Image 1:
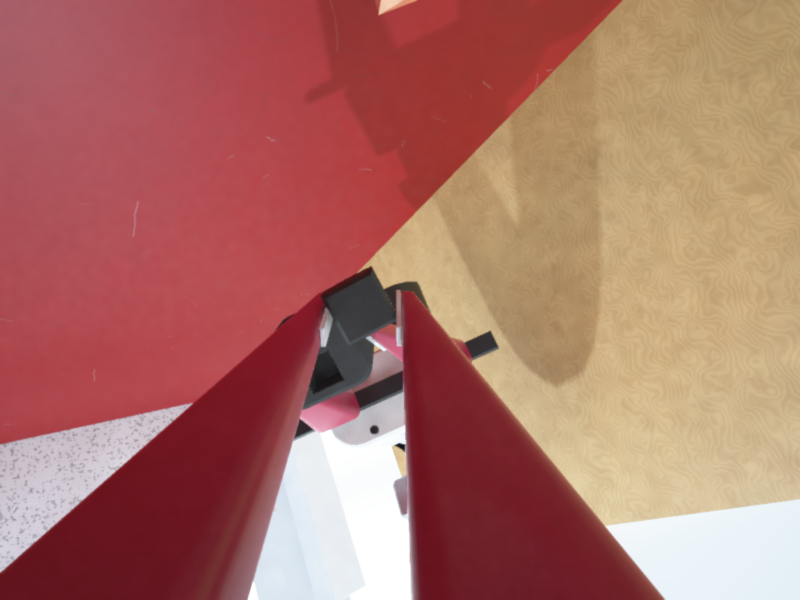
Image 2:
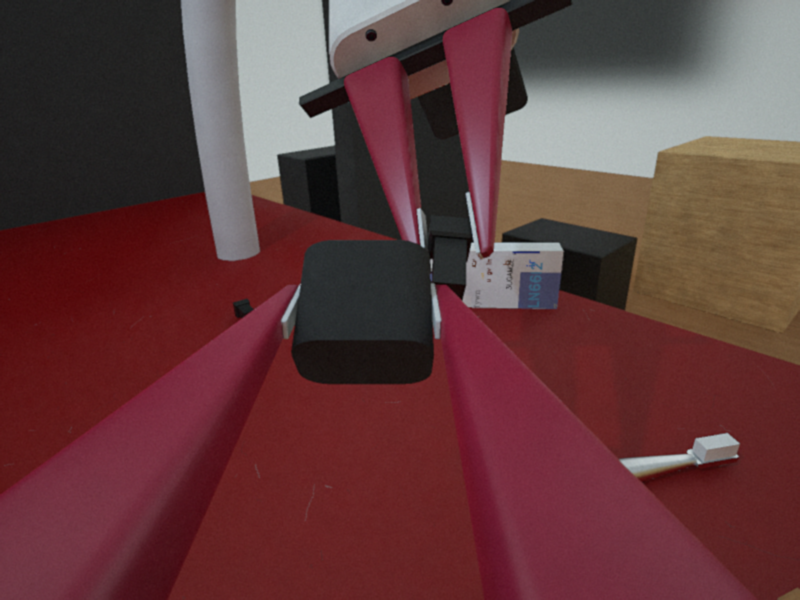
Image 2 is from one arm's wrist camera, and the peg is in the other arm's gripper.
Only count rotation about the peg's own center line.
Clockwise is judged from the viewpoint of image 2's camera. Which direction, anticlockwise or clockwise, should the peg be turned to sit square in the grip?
anticlockwise
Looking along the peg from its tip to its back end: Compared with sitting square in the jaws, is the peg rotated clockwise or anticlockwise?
clockwise
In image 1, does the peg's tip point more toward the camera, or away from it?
away
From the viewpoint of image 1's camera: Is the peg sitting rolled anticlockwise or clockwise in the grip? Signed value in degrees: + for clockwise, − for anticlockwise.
-27
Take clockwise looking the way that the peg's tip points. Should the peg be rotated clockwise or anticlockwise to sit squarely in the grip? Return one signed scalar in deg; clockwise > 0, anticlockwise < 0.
27
